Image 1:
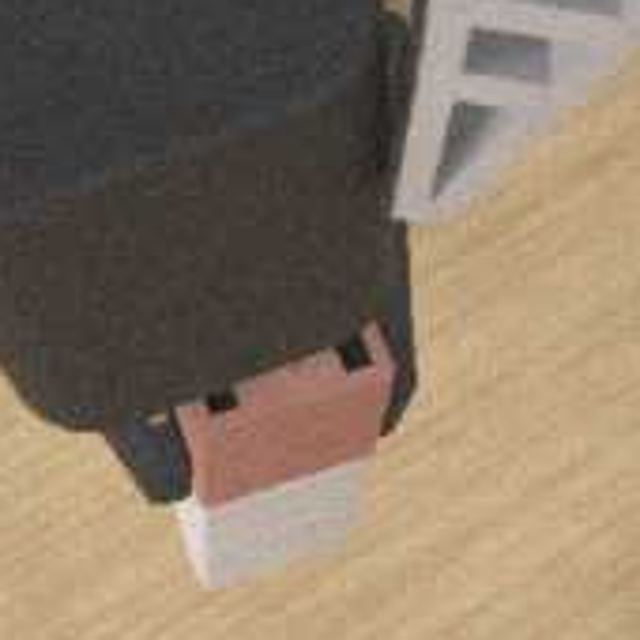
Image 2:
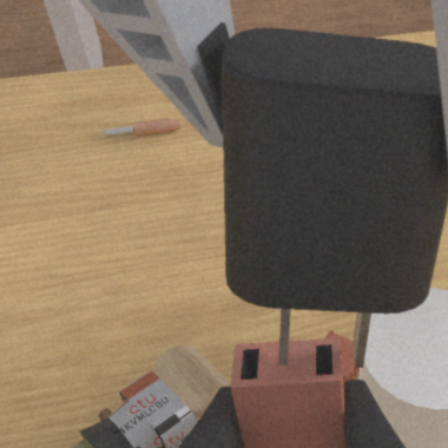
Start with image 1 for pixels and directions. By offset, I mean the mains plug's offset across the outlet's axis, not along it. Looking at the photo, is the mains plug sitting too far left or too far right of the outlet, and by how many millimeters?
Too far left, 5.4 mm
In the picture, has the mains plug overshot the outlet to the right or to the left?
It has overshot to the left.
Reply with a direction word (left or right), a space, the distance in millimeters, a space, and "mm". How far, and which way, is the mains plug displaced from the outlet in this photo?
left 5.4 mm
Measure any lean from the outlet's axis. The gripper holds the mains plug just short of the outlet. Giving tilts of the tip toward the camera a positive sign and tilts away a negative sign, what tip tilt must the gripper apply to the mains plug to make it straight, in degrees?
+3°
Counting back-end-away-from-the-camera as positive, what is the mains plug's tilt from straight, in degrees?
-3 degrees
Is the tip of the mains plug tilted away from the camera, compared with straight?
Yes
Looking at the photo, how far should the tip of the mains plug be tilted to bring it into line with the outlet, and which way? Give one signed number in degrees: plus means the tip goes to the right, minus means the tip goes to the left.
-7°
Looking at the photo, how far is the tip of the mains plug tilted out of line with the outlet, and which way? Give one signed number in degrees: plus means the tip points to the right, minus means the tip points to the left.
7°
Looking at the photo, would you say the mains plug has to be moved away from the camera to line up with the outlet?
Yes
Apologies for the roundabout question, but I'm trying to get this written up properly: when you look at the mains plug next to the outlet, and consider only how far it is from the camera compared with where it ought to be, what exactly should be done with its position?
Move it farther from the camera
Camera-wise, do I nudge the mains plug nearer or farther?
farther
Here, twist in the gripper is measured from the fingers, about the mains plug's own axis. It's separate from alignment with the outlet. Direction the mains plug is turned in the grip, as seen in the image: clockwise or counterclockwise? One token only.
counterclockwise
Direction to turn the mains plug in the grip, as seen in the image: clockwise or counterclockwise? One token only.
clockwise
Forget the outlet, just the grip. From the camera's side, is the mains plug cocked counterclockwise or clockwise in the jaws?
counterclockwise
